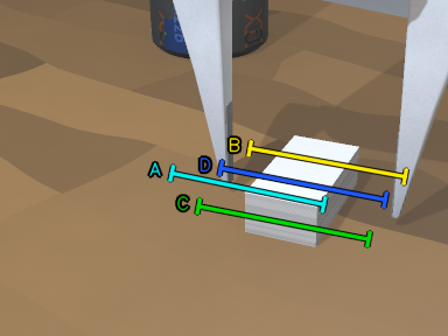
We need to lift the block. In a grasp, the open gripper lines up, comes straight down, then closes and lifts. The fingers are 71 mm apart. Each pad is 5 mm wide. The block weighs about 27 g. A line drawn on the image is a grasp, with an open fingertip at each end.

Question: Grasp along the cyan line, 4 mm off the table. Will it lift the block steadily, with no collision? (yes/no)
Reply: no
